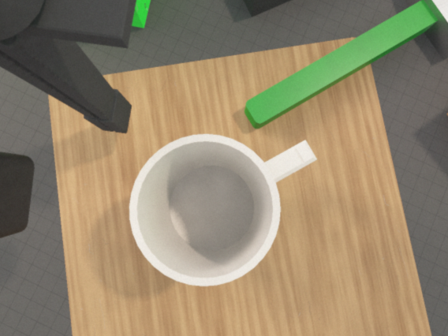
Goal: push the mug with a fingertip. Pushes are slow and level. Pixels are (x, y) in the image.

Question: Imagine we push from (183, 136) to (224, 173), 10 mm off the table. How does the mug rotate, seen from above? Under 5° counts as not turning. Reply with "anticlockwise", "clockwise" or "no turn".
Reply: clockwise
